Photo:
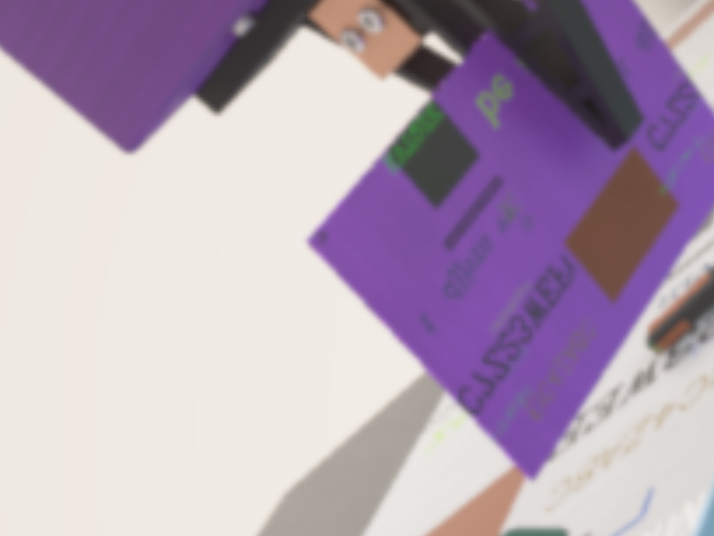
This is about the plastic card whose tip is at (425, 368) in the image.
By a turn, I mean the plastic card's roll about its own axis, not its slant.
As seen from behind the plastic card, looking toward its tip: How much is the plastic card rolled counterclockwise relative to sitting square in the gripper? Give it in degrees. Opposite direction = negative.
13
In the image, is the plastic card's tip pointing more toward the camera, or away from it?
toward
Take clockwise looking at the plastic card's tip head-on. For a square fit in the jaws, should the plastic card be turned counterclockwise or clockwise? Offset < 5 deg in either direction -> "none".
counterclockwise
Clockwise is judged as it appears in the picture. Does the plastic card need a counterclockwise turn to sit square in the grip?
yes
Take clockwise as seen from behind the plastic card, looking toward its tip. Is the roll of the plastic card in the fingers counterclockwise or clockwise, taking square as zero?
counterclockwise
